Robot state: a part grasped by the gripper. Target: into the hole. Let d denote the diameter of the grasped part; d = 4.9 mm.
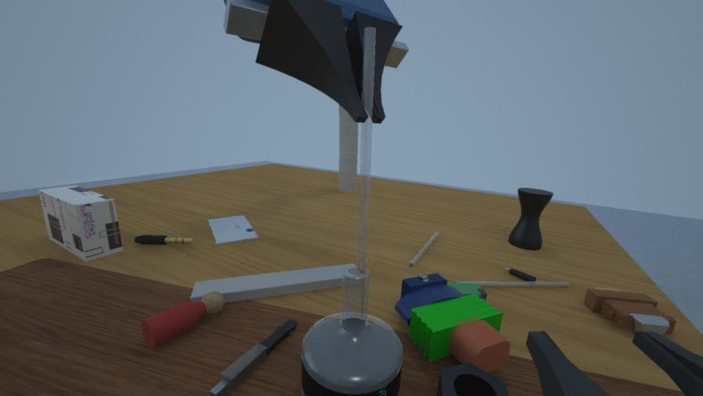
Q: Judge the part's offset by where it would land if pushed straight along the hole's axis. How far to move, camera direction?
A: 2.4 mm toward the camera.
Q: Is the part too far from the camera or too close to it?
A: Too far from the camera, by 2.4 mm.
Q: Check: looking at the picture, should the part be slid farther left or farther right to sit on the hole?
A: Farther left
